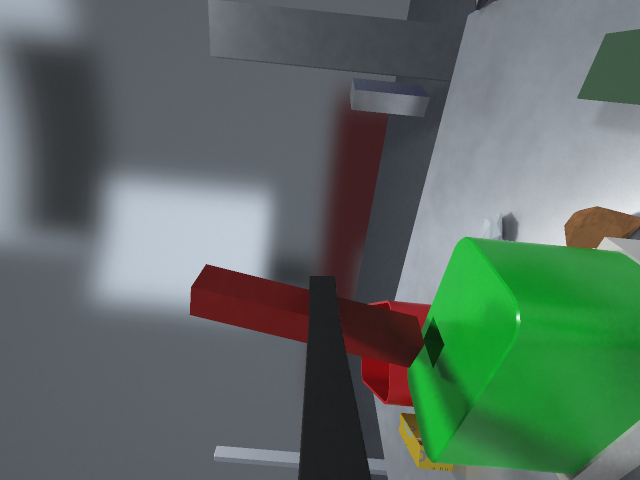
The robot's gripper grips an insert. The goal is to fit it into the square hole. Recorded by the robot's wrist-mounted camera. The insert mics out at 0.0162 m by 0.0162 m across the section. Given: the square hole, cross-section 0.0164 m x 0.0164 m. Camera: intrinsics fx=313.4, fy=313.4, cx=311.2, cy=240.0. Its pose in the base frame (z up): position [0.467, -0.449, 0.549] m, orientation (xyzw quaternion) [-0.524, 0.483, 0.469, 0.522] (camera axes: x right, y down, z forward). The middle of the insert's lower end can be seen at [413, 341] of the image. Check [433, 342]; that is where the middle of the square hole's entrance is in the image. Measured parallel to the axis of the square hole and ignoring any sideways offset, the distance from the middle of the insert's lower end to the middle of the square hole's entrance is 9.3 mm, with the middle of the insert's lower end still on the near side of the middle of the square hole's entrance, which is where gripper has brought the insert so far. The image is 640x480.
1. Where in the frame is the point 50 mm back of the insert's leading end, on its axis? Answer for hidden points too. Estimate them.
[307, 315]
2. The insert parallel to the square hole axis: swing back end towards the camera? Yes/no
No
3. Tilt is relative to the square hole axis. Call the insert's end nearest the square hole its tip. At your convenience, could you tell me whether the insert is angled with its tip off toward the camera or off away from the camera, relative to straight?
Away
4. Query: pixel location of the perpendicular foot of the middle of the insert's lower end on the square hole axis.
[412, 340]
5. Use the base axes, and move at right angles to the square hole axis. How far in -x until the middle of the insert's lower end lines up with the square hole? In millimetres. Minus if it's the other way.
-0.5
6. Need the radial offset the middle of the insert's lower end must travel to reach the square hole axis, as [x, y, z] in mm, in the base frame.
[0.5, 0.8, 0.0]
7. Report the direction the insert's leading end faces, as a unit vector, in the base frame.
[-0.16, 0.03, -0.99]
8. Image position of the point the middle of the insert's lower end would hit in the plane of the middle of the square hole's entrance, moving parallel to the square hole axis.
[433, 343]
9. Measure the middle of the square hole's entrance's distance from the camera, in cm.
16.1 cm
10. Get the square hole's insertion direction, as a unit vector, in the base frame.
[0.00, 0.00, -1.00]
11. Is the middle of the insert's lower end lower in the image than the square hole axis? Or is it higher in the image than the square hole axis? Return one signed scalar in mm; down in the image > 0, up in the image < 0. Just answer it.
0.7
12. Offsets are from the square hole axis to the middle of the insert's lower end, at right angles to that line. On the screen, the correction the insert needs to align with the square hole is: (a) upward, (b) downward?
(a) upward
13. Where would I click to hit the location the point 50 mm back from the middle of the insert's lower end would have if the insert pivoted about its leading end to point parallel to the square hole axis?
[304, 332]
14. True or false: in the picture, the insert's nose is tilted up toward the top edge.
False
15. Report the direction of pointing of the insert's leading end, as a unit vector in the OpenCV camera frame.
[0.97, 0.25, 0.04]
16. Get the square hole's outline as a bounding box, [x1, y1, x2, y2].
[423, 316, 444, 368]
